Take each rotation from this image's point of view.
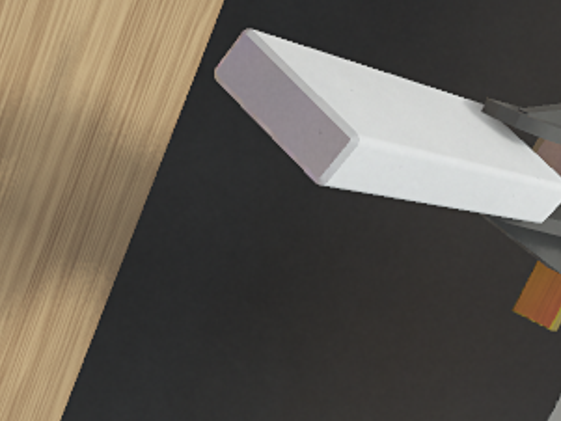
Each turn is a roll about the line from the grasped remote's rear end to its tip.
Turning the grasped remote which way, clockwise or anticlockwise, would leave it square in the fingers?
Anticlockwise
